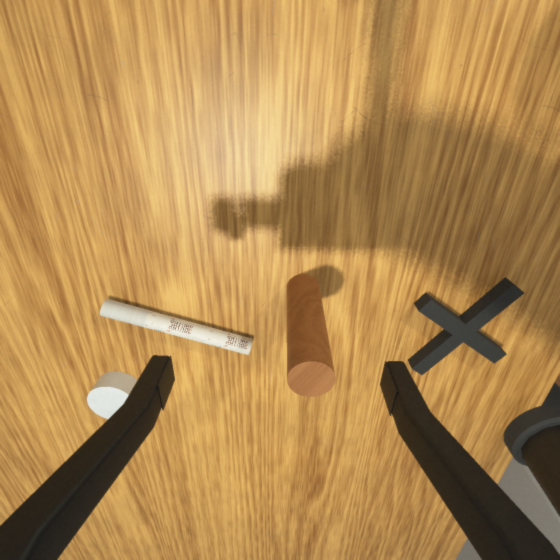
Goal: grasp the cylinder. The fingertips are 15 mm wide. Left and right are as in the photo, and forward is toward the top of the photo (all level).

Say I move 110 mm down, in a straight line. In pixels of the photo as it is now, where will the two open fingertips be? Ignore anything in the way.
(214, 265) and (346, 269)

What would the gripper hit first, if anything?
Nothing
